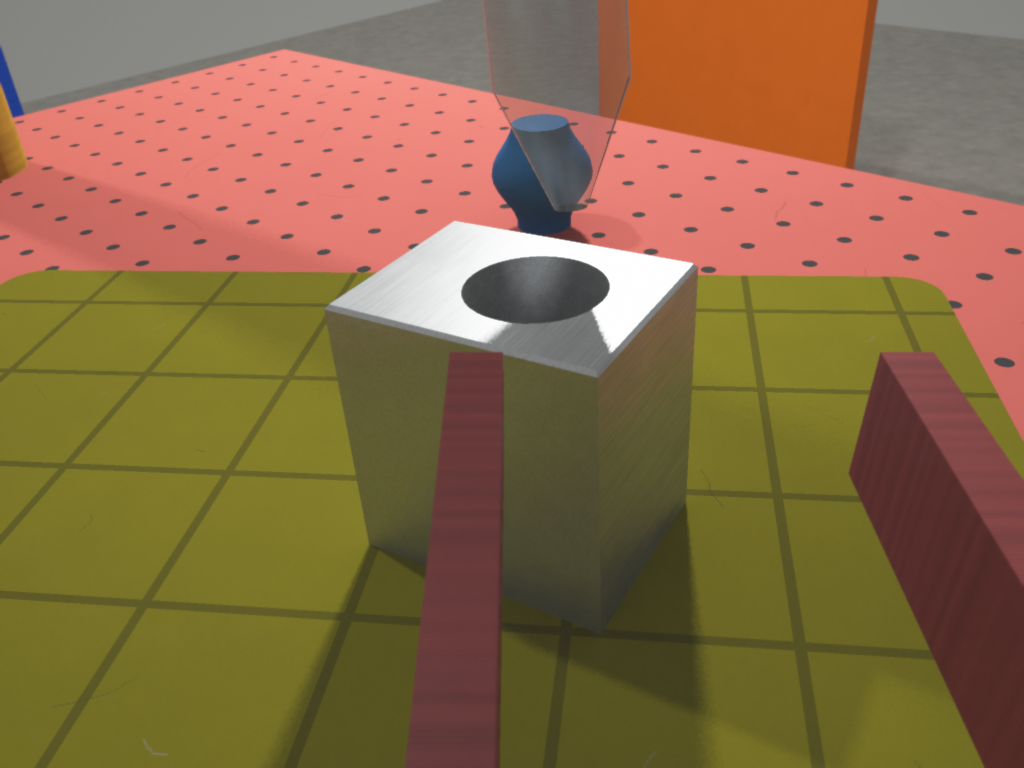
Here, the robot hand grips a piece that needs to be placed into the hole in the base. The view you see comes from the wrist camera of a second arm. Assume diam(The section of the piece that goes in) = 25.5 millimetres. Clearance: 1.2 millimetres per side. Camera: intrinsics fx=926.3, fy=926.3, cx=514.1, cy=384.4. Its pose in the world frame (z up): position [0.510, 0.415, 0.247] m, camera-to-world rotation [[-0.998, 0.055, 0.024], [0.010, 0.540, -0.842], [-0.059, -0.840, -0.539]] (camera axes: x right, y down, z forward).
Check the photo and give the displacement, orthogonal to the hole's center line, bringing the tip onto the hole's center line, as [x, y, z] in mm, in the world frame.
[7.7, 12.9, 0.0]
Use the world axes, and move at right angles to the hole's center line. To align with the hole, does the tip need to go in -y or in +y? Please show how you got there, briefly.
Move right ≈ -7.3 mm, along [-1.00, 0.03, 0.00]
Move away from the camera ≈ -13.1 mm, along [-0.03, -1.00, 0.00]
y: -7.3 × 0.03 + -13.1 × -1.0 = 12.9 mm
Final answer: +y
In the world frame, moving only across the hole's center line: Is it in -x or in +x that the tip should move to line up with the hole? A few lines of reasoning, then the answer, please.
Move right ≈ -7.3 mm, along [-1.00, 0.03, 0.00]
Move away from the camera ≈ -13.1 mm, along [-0.03, -1.00, 0.00]
x: -7.3 × -1.0 + -13.1 × -0.03 = 7.7 mm
Final answer: +x
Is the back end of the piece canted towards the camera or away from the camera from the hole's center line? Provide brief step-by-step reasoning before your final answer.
If it were straight, the piece would be seen about 68° from end-on
It's seen about 77° from end-on
Its back end leans 77 - 68 = 9° away from the camera, so its tip points towards the camera
Final answer: Away
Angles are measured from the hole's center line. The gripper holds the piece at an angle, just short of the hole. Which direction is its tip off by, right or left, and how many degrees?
Right, 3 degrees
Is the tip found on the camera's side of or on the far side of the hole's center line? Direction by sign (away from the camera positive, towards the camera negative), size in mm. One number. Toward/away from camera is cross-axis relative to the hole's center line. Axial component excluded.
13.1
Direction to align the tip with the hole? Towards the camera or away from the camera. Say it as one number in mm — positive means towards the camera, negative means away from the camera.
13.1
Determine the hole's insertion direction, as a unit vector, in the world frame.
[0.00, 0.00, -1.00]
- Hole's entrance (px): [535, 287]
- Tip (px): [570, 207]
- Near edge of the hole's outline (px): [535, 323]
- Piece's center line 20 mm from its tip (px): [562, 100]
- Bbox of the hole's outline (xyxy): [461, 255, 610, 323]
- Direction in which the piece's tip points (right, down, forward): [0.10, 0.91, 0.41]
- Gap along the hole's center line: 10.1 mm
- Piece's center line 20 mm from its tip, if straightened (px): [567, 103]
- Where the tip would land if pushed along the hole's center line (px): [572, 255]
